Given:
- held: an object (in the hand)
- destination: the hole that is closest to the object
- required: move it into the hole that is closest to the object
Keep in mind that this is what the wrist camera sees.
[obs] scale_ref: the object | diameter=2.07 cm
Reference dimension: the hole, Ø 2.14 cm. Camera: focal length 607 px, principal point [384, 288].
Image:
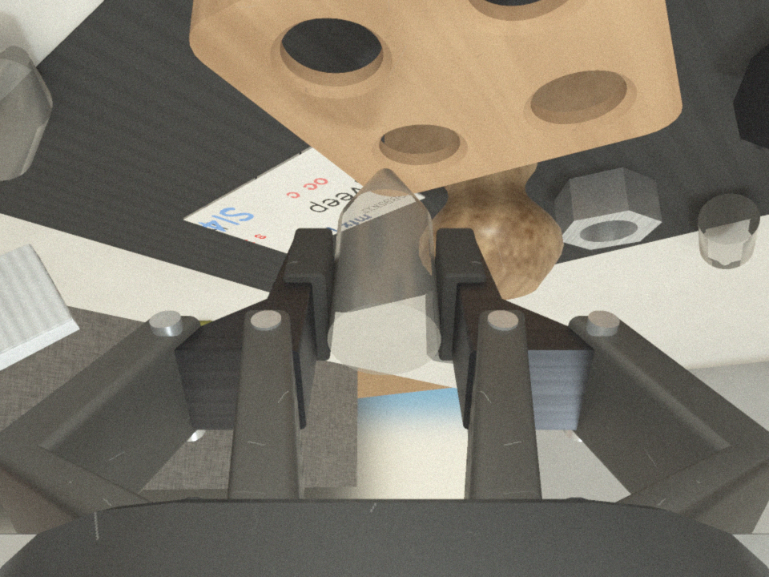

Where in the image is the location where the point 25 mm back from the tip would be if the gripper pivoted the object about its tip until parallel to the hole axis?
[385, 275]
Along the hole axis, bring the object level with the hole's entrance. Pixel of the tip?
[385, 130]
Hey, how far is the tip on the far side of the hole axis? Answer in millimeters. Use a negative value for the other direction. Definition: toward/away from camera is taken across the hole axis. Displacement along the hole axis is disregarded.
-10
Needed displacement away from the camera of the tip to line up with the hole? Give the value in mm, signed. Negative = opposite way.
+10
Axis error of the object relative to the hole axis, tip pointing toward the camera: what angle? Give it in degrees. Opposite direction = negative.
-26
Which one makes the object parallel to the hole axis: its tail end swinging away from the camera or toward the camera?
Away
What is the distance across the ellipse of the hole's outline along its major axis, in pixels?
81
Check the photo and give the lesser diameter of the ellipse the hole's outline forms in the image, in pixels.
42
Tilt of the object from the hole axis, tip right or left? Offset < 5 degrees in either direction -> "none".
none
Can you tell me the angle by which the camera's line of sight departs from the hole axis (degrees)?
60
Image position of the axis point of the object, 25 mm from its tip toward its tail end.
[384, 247]
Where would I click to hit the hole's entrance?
[419, 151]
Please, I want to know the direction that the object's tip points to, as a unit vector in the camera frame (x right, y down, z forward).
[0.01, -0.72, 0.70]
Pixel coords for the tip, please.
[385, 177]
